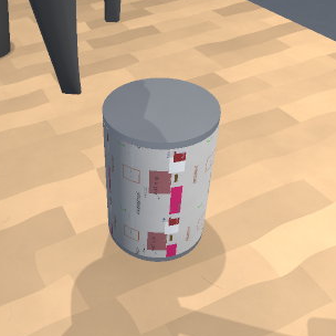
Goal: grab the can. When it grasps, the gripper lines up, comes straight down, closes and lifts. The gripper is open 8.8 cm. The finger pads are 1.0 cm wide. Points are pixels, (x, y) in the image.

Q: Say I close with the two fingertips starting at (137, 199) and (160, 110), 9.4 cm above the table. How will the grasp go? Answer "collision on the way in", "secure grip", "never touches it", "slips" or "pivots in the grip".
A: collision on the way in
